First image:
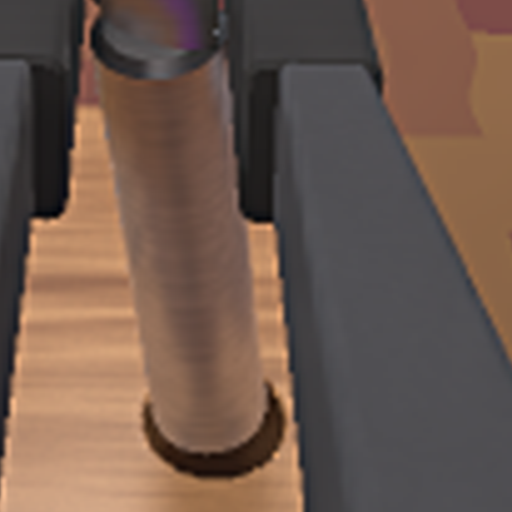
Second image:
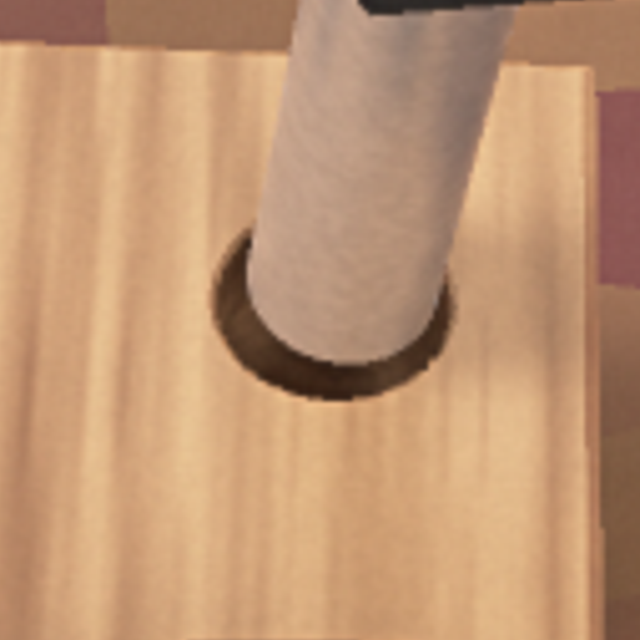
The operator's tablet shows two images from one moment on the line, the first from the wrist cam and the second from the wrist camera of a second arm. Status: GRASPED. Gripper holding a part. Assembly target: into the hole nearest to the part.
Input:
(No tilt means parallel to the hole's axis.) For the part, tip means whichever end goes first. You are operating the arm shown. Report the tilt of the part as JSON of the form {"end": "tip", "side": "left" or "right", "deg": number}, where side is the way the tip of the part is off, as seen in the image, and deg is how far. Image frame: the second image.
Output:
{"end": "tip", "side": "left", "deg": 5.5}
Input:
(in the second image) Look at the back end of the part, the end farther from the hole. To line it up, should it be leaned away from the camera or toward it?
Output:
Away
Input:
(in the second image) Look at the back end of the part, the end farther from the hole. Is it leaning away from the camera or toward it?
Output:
Toward it
